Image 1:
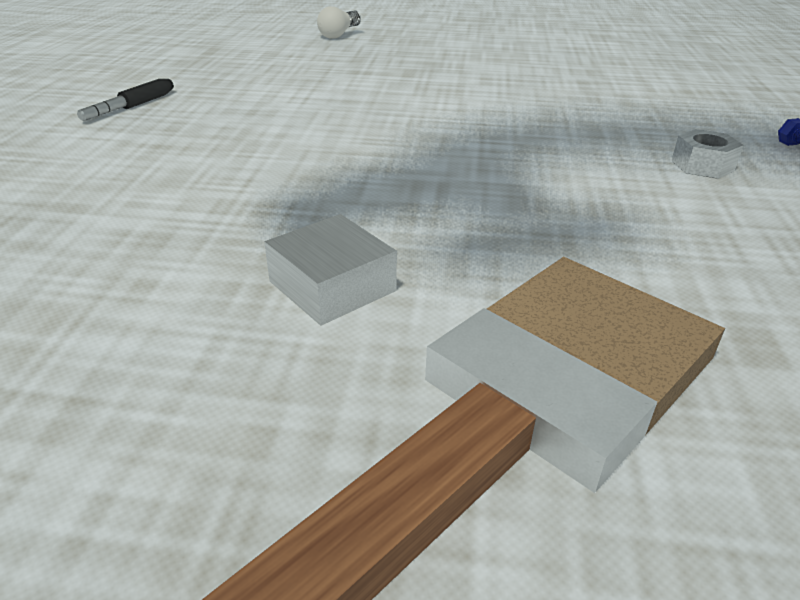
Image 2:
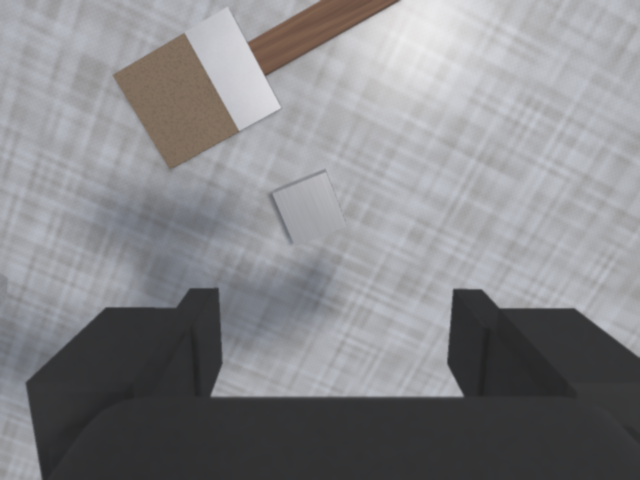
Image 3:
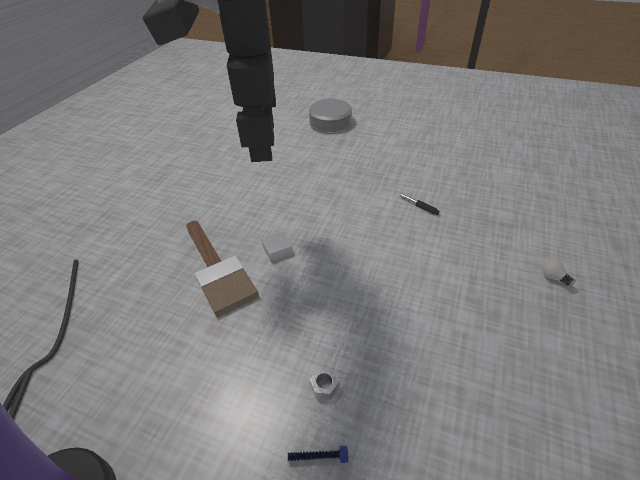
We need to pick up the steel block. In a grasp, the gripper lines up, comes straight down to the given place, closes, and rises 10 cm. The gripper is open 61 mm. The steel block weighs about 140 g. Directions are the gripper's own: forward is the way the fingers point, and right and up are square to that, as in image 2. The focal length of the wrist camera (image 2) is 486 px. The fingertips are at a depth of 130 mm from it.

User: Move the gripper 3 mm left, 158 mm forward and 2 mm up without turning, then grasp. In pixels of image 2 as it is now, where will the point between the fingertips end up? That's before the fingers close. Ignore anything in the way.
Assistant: (318, 206)

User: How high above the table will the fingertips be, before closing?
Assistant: 7 mm

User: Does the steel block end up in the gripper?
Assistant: Yes.
